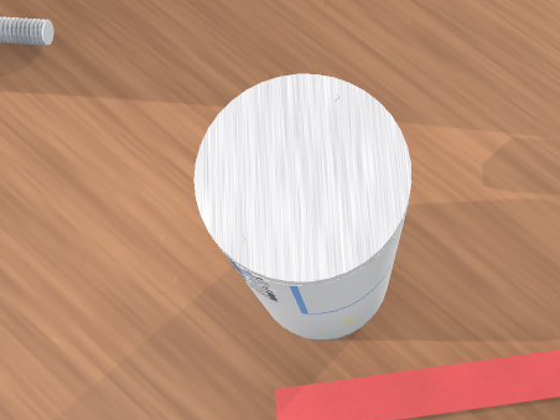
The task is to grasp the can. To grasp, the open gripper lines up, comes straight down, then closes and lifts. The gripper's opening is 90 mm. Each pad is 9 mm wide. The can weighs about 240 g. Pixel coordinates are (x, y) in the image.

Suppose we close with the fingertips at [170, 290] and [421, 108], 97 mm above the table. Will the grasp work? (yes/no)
yes
